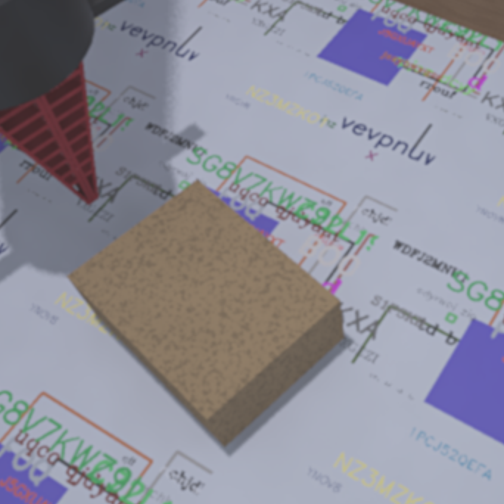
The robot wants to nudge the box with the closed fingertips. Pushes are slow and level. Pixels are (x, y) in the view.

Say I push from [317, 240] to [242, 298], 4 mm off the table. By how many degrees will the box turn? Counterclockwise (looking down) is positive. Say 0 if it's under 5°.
0
